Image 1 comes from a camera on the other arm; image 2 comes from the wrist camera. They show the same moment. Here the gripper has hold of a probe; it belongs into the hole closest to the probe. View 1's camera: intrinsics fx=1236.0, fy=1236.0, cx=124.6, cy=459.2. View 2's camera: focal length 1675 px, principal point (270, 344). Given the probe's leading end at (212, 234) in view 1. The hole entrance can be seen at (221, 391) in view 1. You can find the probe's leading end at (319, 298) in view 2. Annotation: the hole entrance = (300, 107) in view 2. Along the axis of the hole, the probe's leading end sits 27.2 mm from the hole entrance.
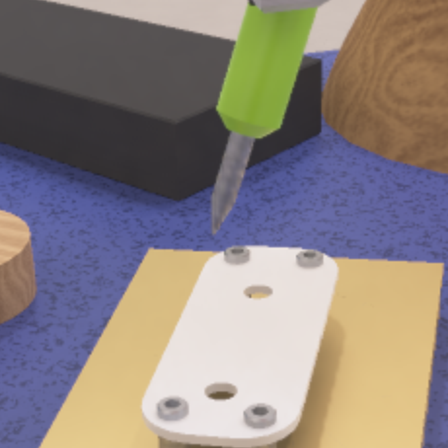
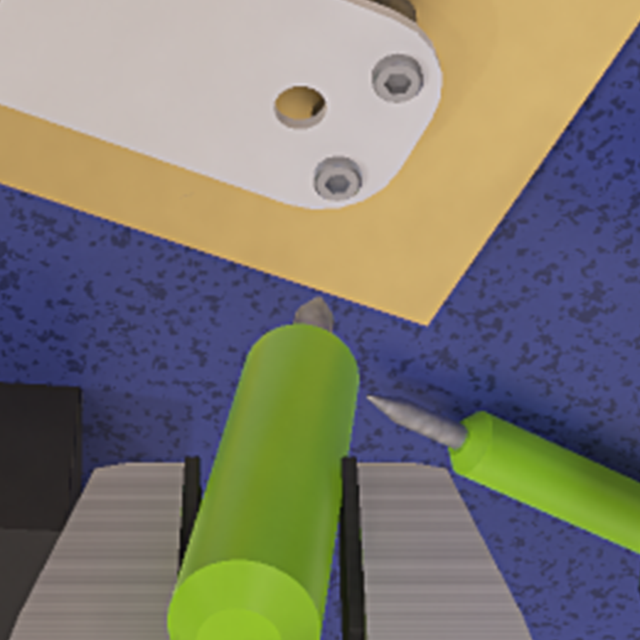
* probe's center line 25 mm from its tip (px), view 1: (266, 57)
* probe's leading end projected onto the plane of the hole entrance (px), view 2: (313, 114)
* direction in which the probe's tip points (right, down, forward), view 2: [0.11, -0.39, 0.91]
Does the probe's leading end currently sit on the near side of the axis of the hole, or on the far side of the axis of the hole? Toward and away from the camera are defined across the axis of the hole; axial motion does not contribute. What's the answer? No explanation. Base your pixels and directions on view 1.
near side
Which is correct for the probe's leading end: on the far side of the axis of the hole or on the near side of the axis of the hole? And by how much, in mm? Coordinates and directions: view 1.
near side, 1 mm
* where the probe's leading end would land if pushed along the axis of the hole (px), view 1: (218, 396)
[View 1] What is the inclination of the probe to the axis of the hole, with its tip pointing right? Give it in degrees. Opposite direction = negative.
-19
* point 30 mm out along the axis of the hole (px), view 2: (304, 314)
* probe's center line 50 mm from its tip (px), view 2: (249, 603)
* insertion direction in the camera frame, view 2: [0.00, -0.69, 0.72]
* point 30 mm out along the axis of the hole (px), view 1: (215, 212)
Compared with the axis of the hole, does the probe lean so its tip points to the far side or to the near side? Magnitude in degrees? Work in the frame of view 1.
near side, 11 deg
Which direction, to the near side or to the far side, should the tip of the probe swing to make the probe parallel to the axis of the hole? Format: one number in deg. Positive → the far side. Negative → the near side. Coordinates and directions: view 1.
11
